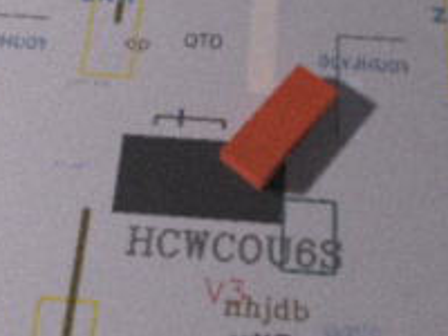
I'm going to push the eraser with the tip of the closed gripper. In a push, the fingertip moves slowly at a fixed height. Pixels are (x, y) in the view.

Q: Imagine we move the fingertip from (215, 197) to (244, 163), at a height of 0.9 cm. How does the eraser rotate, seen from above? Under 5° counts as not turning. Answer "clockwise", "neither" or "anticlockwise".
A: neither
